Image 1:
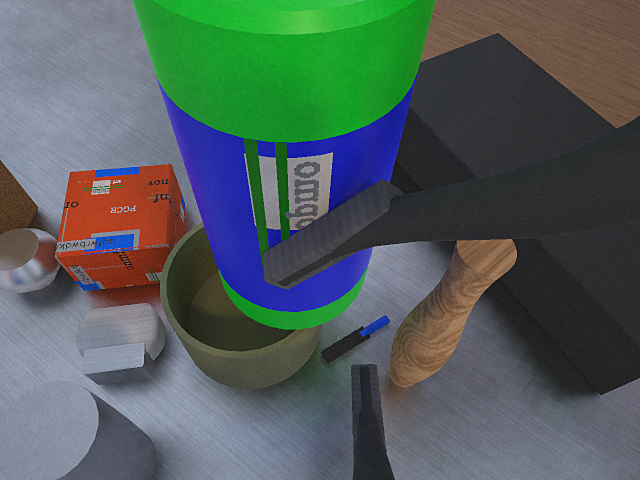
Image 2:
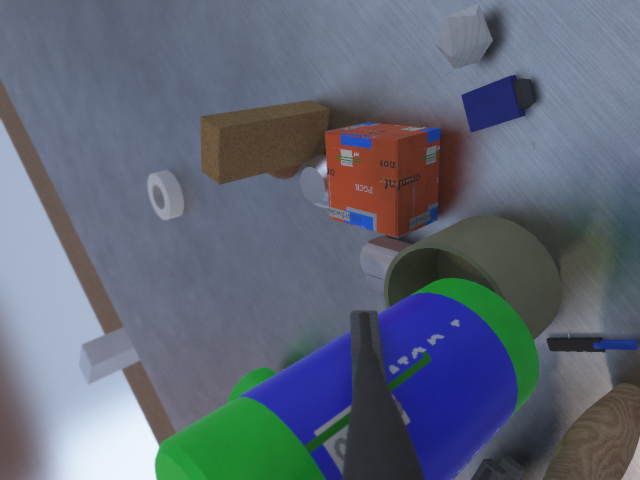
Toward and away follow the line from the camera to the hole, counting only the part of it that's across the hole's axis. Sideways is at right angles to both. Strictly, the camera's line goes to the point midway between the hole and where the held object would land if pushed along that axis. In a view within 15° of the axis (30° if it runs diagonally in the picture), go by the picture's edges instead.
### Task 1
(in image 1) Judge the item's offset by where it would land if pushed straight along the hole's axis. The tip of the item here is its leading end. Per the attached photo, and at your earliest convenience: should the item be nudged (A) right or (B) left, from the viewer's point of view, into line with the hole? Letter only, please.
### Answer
B

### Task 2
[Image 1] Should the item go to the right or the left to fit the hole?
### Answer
It should go to the left.
